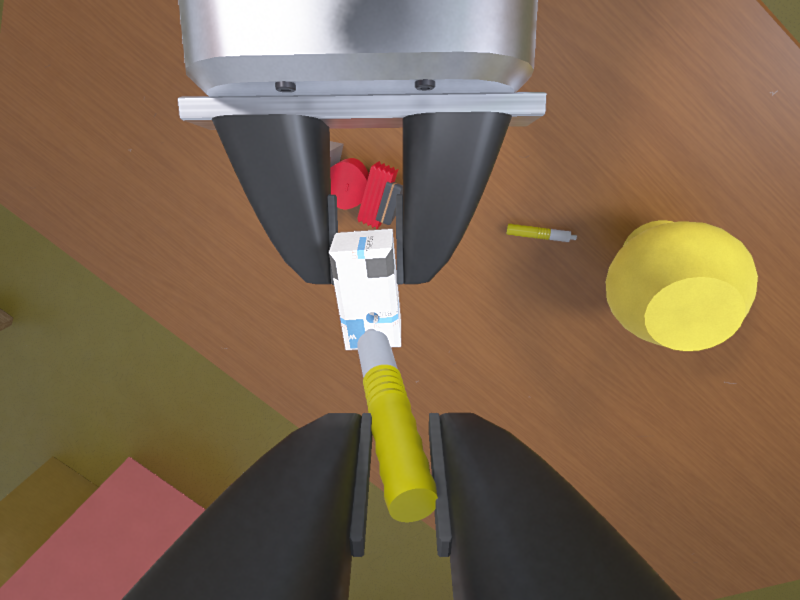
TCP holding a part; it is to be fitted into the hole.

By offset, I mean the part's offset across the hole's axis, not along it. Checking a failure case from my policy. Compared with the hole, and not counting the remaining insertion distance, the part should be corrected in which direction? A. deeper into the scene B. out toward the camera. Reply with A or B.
A
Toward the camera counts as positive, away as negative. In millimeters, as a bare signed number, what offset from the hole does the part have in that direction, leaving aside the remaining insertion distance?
2.9
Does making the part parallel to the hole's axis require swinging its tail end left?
Yes
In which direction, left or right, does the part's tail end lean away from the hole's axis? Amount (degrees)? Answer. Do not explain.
11 deg right
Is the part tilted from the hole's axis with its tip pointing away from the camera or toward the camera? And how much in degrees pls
3 deg away
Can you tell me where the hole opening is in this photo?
[372, 318]
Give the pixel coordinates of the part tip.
[370, 333]
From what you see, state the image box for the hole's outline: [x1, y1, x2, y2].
[365, 312, 379, 323]
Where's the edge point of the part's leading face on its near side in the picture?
[371, 328]
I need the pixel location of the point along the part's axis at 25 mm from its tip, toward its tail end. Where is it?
[386, 395]
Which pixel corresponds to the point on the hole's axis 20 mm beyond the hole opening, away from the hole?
[368, 360]
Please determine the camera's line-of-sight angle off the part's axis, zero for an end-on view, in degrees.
34
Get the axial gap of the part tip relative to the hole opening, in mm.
12.3
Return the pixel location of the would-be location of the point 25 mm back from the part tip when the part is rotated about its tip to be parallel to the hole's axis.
[364, 399]
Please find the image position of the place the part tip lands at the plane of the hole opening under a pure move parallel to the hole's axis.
[373, 309]
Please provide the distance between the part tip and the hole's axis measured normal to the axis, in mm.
2.9
